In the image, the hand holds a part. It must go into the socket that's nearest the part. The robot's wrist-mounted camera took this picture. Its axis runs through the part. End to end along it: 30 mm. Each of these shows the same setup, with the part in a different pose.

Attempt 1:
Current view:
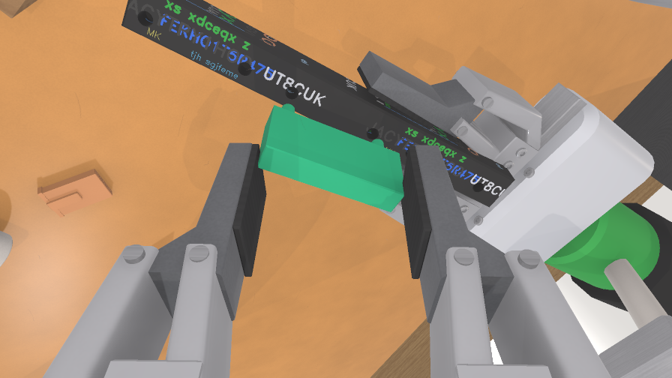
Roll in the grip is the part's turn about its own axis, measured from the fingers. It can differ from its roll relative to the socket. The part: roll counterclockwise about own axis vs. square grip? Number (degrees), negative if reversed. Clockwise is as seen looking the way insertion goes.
-25
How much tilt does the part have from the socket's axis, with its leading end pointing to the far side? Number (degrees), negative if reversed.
-10
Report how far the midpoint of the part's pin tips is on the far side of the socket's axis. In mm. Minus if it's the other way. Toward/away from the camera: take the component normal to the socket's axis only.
0.0
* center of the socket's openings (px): x=333, y=114
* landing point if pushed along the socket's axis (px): x=333, y=114
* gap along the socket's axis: 11.0 mm

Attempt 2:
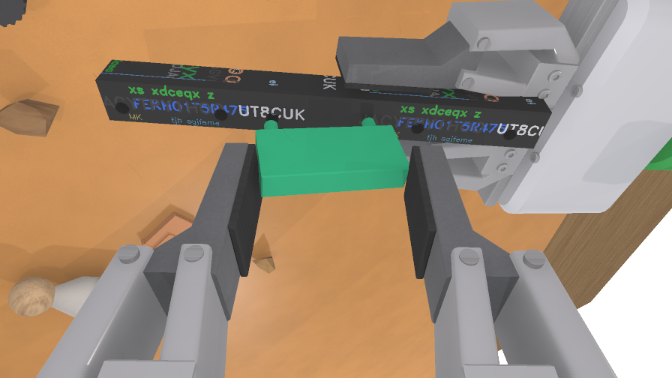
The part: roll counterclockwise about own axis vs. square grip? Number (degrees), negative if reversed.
-7
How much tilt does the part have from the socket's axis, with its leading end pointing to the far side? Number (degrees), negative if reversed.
-4
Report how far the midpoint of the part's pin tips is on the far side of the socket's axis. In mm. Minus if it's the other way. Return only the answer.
-2.8
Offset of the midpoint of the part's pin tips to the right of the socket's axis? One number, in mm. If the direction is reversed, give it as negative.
0.0
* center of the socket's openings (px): x=320, y=121
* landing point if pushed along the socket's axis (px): x=320, y=115
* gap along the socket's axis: 4.6 mm

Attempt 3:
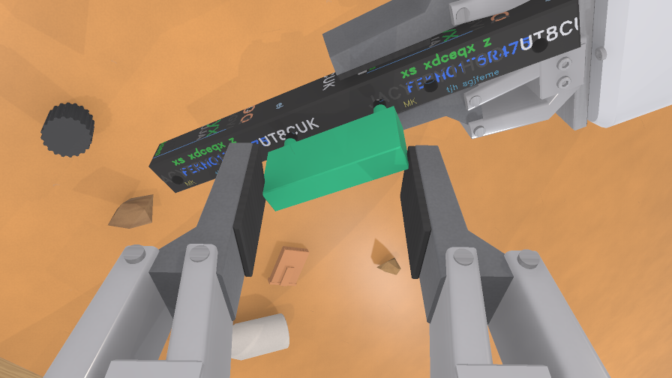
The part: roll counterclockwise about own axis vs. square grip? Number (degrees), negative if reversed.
25
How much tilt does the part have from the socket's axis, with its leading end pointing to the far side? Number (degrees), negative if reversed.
0
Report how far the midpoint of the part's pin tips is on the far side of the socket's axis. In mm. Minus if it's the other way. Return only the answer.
-0.1
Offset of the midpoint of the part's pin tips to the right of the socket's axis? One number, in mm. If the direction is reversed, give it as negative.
0.0
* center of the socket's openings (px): x=334, y=121
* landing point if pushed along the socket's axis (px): x=334, y=121
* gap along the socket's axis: 2.9 mm

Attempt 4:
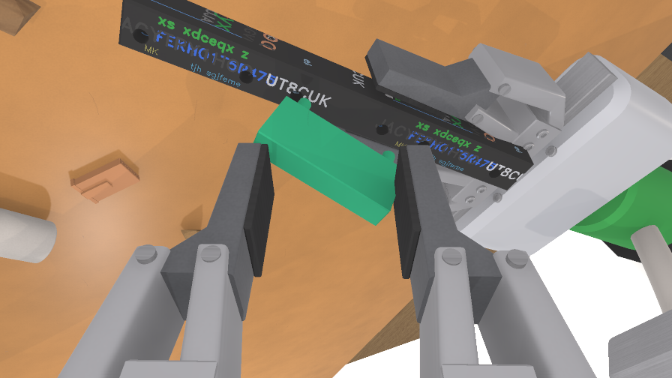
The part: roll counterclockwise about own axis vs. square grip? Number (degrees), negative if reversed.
-25
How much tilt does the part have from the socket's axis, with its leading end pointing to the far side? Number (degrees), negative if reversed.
1
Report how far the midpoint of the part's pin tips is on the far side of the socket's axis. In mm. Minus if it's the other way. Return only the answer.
0.7
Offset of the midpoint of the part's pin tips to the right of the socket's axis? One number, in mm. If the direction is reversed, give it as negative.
2.6
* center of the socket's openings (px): x=340, y=113
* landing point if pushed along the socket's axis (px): x=347, y=115
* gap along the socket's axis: 8.8 mm

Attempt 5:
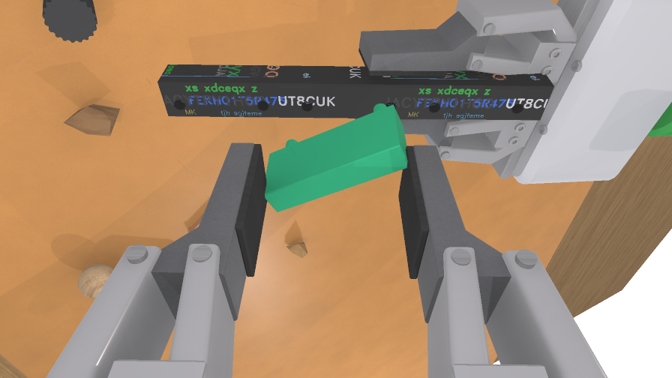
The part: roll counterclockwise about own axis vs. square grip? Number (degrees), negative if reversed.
27
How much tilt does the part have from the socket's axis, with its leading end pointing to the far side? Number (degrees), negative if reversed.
0
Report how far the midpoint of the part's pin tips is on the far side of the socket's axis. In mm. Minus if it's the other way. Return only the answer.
-9.9
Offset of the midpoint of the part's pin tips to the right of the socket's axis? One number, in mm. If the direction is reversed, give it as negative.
-5.7
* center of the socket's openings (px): x=348, y=106
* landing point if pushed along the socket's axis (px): x=335, y=86
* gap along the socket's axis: 27.8 mm

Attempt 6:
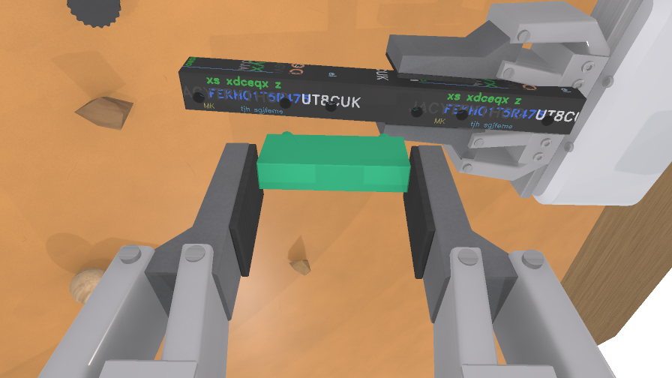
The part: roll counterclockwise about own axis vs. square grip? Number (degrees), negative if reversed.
0
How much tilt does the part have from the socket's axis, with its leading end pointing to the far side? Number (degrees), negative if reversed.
8
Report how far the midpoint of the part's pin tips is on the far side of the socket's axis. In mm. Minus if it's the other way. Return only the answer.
-1.2
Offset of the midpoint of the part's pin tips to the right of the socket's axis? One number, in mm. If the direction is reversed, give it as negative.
-15.4
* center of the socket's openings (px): x=374, y=109
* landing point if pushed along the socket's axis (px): x=337, y=107
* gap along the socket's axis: 22.8 mm

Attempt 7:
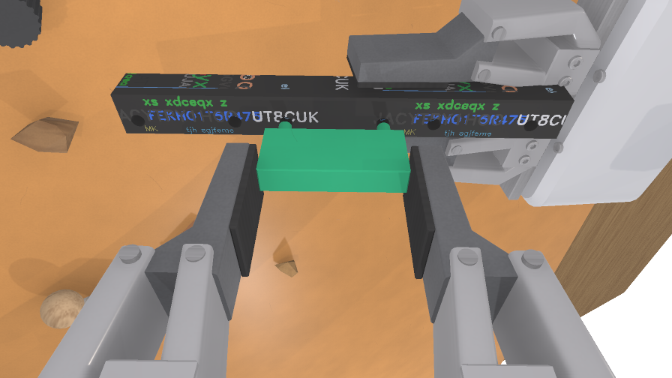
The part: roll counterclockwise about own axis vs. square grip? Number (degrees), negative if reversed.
0
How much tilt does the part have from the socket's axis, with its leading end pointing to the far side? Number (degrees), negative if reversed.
0
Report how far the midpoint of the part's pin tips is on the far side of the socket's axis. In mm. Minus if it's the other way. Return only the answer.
0.0
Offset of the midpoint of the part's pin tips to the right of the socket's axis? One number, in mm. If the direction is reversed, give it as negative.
0.0
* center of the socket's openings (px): x=334, y=123
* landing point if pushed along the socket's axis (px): x=334, y=123
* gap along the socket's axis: 1.9 mm

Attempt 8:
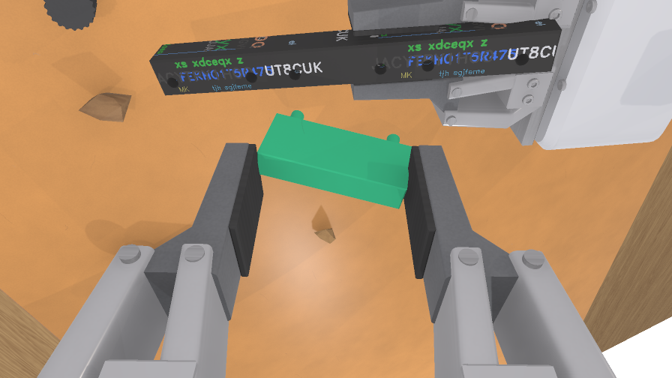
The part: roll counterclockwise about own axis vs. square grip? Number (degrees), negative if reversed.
-8
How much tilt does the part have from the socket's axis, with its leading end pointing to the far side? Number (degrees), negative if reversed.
-1
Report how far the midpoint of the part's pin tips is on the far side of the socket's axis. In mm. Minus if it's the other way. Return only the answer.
3.4
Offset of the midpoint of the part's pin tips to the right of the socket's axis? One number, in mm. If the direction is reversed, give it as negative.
6.3
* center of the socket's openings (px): x=337, y=71
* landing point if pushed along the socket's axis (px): x=350, y=81
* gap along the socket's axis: 32.0 mm
